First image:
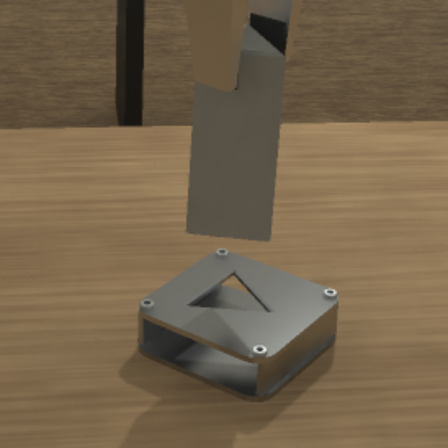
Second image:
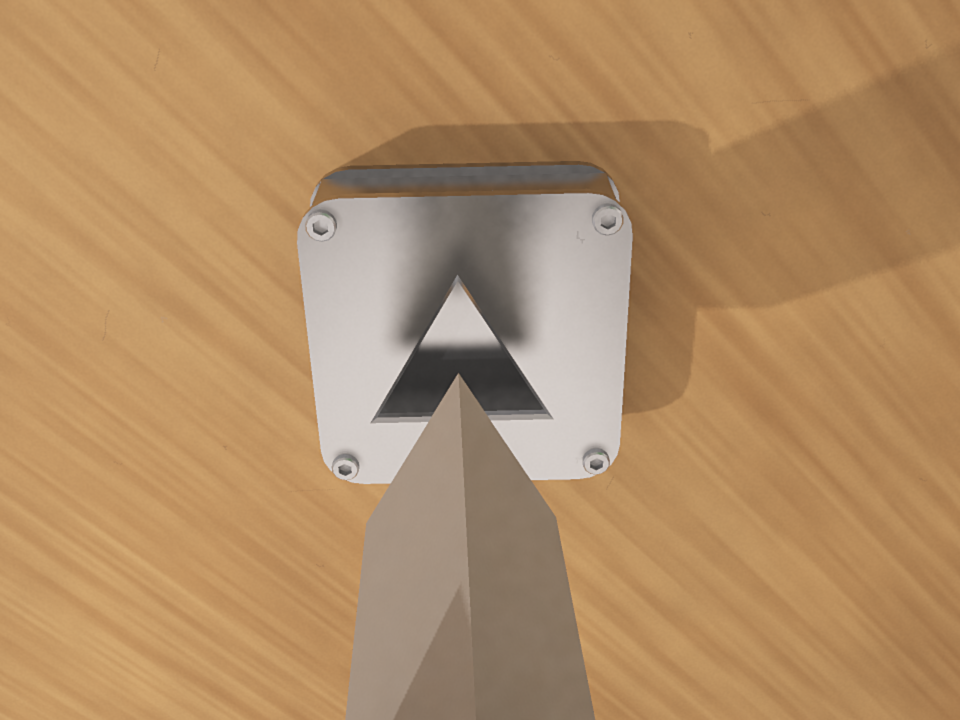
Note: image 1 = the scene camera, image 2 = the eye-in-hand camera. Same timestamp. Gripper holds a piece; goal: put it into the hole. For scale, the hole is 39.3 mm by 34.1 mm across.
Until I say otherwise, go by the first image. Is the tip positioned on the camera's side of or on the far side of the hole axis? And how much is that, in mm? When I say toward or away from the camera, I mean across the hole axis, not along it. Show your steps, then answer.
The first image: tip at (230, 226), hole at (230, 294)
The second image: tip at (460, 470), hole at (460, 375)
Let g be the gap along the axis, d the offset away from the first image's camera, and s the offset to the right in the first image
s ≈ -1.5 mm
In the first image it looks 30.0 mm out along the axis: 0.86 g + 0.51 d = 30.0
In the second image it looks 0.1 mm across the axis (right is positive): -0.82 d - 0.57 s = 0.1
Solving: g = 34.3 mm, d = 0.9 mm
Answer: far side, 0.9 mm

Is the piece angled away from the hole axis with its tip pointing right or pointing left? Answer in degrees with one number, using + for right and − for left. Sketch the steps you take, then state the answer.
Tip at (230, 226)
50 mm back along its center line: (237, 127)
If it were straight, that would be at (234, 124)
The difference has a component of 2.9 px right
At about 2.28 px/mm, that's 2.9 / 2.28 = 1.3 mm
Its back end leans asin(1.3 / 50) = 1° that way, so its tip points left
Answer: -1

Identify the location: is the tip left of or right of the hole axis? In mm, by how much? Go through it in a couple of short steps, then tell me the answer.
Tip at (230, 226), hole at (230, 294)
Gap along the axis ≈ 34.4 mm
Pushed straight in, it lands at (227, 293)
Its miss has a component of 3.3 px left
Scale that way ≈ 2.18 px/mm
Offset = 3.3 / 2.18 = 1.5 mm
Answer: left, 1.5 mm

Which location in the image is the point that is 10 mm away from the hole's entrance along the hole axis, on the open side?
(231, 275)

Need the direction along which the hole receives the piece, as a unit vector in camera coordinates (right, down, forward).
[-0.04, 0.95, 0.32]

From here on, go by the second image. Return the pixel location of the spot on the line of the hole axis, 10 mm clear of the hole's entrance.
(460, 398)

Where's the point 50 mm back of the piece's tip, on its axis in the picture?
(468, 650)

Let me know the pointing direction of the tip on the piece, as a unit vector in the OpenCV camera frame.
[-0.04, -0.44, 0.90]

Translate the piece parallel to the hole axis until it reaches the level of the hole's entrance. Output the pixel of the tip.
(460, 381)
